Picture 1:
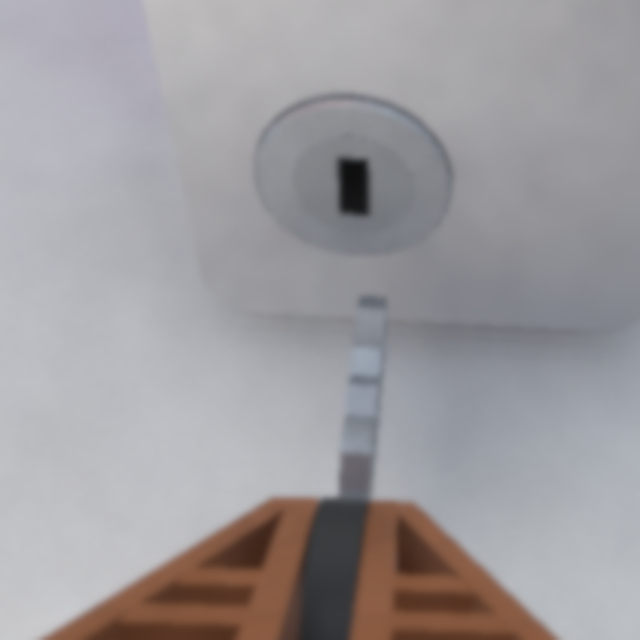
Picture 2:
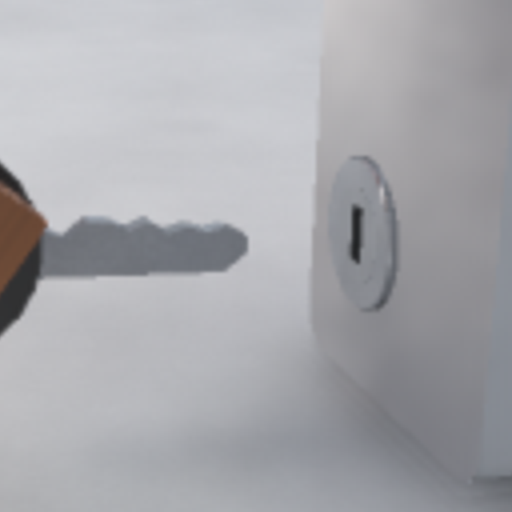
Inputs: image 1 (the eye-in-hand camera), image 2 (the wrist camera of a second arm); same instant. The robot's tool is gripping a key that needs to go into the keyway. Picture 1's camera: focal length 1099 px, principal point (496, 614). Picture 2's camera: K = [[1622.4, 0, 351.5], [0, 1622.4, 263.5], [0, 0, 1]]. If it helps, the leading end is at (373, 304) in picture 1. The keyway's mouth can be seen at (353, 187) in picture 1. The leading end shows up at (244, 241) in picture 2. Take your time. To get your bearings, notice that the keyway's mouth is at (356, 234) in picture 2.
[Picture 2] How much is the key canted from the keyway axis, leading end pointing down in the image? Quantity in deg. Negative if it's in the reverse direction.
2.7
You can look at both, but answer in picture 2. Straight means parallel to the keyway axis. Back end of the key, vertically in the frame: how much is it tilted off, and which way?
2.7°, up
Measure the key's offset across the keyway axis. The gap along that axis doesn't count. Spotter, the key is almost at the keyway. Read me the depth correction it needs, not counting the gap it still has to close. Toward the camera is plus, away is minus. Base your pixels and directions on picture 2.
-3.1 mm
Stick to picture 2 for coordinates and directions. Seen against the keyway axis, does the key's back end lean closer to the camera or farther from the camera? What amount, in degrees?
1.2° farther
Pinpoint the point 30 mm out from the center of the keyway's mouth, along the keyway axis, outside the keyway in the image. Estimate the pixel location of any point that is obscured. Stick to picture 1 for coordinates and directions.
(339, 413)
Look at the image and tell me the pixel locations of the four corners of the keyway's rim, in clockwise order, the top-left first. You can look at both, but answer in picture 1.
(336, 156), (369, 158), (370, 216), (339, 214)
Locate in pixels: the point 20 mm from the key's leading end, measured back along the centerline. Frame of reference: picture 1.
(357, 466)
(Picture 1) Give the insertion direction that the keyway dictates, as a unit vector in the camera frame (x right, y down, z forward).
[-0.01, -0.90, 0.44]
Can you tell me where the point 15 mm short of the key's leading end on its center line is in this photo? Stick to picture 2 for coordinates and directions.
(132, 245)
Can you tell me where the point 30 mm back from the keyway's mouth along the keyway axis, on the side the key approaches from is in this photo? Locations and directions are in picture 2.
(144, 251)
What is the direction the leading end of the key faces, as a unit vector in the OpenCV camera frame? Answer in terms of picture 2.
[0.93, -0.03, 0.37]
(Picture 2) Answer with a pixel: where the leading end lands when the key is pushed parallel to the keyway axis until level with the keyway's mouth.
(365, 231)
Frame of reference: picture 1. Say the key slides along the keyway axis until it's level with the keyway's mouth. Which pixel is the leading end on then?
(380, 180)
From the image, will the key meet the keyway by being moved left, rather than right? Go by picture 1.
Yes
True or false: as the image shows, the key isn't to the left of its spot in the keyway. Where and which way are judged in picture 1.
True
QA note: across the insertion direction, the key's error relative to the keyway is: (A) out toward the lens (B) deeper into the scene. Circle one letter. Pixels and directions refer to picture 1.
A
